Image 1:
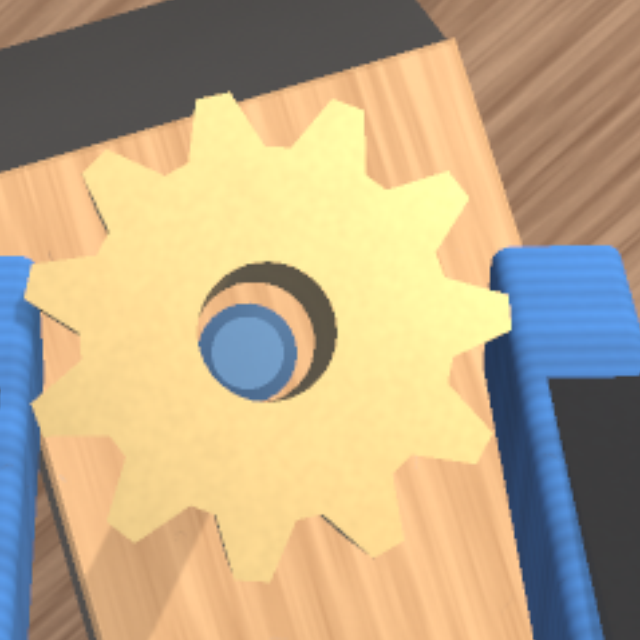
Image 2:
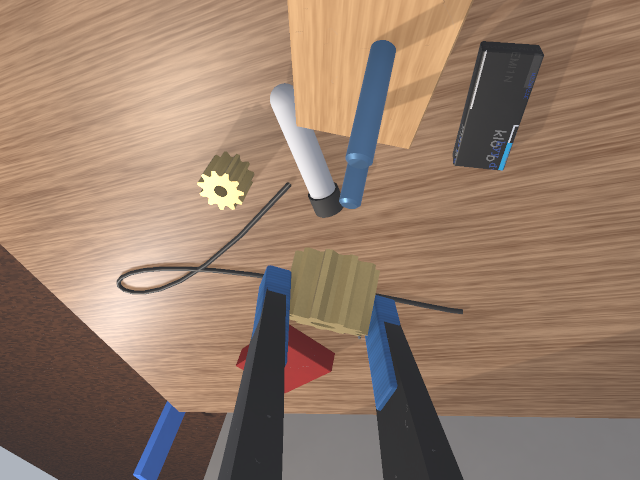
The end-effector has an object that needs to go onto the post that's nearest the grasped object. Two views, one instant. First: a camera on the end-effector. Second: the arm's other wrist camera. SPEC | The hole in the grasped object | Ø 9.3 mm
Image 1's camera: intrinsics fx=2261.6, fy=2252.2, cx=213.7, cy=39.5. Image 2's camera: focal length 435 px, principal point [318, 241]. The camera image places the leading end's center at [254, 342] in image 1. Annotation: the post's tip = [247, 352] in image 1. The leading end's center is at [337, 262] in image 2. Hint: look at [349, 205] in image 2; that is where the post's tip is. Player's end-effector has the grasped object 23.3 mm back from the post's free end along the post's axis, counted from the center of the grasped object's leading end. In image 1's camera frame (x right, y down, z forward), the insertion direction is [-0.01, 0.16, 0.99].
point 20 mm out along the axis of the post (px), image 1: [254, 346]
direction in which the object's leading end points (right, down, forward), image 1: [-0.02, 0.16, 0.99]
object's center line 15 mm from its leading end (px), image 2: [328, 301]
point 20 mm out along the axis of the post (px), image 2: [338, 254]
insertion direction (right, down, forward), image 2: [0.22, -0.93, 0.28]
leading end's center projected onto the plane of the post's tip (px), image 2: [349, 206]
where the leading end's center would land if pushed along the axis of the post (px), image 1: [245, 350]

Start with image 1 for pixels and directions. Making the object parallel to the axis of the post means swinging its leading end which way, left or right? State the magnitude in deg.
0°

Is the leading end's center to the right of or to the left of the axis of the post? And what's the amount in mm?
0 mm

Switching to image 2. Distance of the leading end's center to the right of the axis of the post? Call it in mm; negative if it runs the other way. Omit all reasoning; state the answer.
0

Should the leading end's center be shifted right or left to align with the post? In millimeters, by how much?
0 mm
